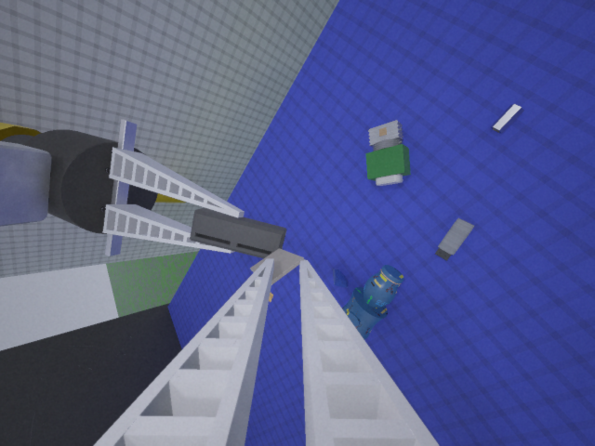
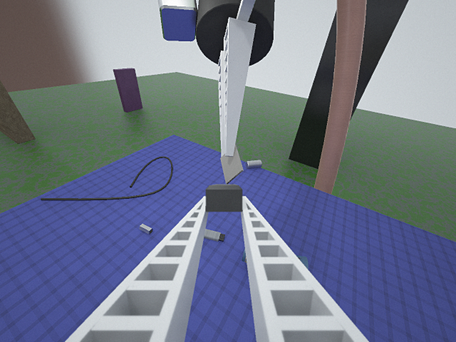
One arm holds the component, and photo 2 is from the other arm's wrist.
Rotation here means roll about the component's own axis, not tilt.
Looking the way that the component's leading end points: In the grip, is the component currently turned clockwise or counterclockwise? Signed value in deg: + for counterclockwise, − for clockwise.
29

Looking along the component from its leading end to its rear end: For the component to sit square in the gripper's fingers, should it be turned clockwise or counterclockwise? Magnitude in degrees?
counterclockwise, 29°

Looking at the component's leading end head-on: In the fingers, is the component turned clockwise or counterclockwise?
clockwise

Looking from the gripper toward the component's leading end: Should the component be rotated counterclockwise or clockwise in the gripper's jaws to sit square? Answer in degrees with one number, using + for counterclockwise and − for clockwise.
-29
